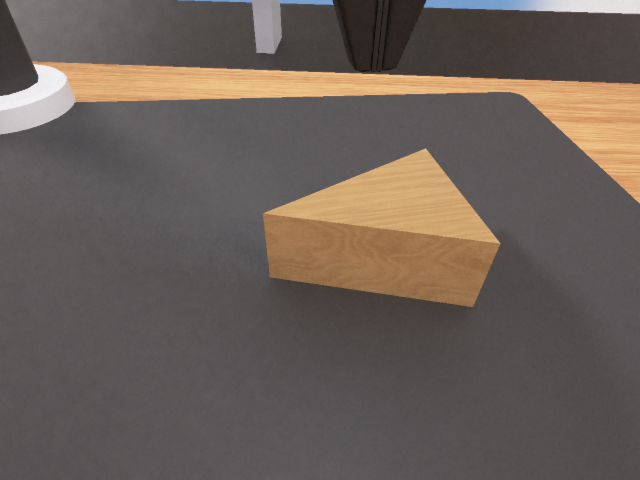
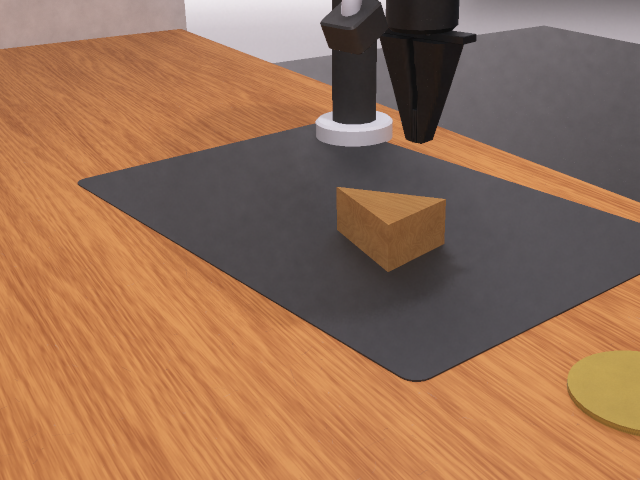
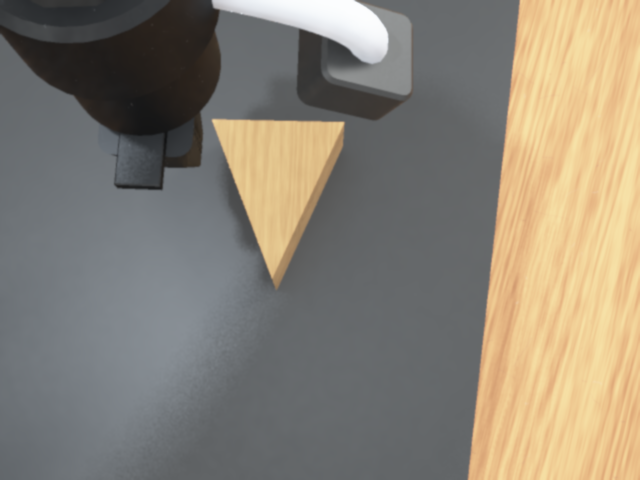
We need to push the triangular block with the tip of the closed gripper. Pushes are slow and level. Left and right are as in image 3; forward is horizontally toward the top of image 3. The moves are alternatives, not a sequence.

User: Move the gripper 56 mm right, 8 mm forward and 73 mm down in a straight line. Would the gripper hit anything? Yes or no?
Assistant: Yes

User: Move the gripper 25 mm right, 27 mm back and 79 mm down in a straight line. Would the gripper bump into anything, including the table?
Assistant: Yes

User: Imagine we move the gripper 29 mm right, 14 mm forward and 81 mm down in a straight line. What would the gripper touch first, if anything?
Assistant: The triangular block

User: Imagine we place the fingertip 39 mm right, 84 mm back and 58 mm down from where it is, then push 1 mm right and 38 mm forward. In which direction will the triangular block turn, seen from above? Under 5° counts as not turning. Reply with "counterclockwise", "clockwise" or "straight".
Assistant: straight

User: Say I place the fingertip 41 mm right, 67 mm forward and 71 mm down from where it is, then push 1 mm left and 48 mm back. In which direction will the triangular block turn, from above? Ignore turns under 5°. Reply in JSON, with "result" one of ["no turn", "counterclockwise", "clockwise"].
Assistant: {"result": "no turn"}

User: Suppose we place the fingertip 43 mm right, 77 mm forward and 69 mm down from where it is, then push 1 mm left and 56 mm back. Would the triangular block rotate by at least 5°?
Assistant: No.

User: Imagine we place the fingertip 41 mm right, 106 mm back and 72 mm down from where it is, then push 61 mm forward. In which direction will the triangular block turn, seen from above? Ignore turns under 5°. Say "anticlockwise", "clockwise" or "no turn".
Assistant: no turn

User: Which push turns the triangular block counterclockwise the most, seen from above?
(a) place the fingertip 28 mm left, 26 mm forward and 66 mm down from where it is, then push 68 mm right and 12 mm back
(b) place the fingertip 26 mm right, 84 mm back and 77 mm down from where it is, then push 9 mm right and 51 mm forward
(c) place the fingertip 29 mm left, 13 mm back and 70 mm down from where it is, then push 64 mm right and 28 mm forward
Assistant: (b)
